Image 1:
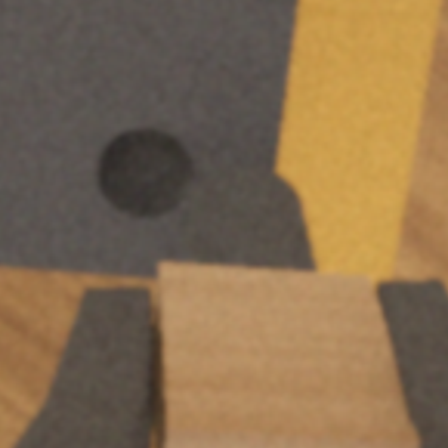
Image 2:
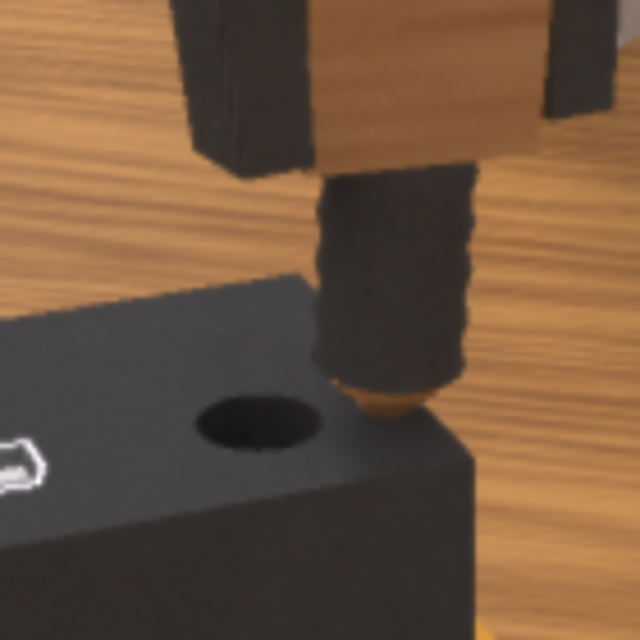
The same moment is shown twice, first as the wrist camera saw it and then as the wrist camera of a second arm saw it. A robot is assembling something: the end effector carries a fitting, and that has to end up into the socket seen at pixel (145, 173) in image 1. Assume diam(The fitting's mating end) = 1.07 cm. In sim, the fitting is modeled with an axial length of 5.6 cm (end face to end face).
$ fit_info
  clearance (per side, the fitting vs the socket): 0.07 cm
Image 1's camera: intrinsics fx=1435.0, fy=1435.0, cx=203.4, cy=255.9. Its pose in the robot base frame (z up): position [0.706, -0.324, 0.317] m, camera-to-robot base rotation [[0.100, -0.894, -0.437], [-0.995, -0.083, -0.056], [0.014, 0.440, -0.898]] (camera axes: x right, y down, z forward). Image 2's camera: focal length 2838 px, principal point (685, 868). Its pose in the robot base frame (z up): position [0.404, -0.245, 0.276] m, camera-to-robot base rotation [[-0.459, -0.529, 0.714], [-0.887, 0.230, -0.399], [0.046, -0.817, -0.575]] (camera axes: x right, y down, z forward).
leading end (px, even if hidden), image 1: (241, 199)
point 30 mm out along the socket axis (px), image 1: (138, 285)
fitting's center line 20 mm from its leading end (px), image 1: (253, 281)
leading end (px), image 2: (386, 408)
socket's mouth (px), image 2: (259, 422)
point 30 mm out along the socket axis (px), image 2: (245, 116)
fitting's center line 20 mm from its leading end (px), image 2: (396, 214)
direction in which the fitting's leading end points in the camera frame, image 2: [-0.11, 0.80, 0.60]
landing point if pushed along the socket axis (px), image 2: (386, 411)
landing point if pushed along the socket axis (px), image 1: (240, 198)
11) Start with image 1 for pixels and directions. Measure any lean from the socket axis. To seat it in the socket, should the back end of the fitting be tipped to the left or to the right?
left
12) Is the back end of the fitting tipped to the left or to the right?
right
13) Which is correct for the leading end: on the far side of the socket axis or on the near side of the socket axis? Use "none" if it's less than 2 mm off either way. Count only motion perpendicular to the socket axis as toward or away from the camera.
far side
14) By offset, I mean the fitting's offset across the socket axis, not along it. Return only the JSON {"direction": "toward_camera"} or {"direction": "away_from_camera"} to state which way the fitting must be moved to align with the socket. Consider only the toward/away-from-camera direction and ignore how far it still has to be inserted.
{"direction": "toward_camera"}
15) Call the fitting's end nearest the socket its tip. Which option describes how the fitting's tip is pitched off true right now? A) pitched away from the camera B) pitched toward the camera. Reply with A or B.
B
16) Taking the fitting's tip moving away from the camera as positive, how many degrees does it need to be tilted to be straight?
3°
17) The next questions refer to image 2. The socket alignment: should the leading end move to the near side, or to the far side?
near side
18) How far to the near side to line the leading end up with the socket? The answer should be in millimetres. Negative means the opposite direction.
2.2
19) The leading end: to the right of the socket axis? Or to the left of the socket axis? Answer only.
right
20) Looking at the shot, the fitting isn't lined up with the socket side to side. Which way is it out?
Right
